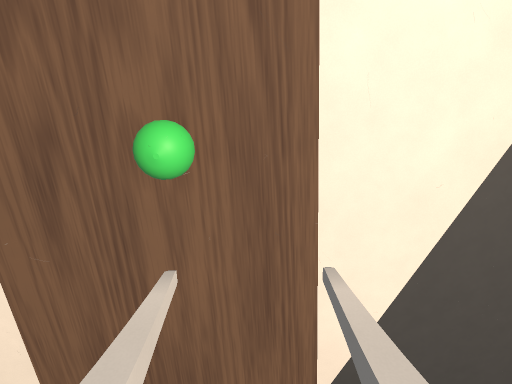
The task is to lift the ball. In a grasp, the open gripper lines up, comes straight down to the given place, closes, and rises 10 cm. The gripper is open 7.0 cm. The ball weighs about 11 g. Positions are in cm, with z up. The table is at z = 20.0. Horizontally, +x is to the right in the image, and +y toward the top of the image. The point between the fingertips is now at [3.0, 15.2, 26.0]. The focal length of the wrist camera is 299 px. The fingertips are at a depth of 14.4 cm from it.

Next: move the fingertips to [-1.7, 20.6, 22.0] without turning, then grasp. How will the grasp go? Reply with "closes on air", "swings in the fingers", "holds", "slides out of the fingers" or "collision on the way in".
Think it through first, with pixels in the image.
Open fingertips: [98, 149] and [227, 148]
Their height above the table: 2.0 cm
Way in: clear.
The fingers overlap it by 1.3 cm from their tips.
Width at the pads: 3.1 cm
Once gripped, the pads press on it about 10° from head-on.
Weight: about 11 g
Center of mass: [164, 150], 0.1 cm horizontally from the middle of where it's gripped
The pads can hold that.
Answer: holds
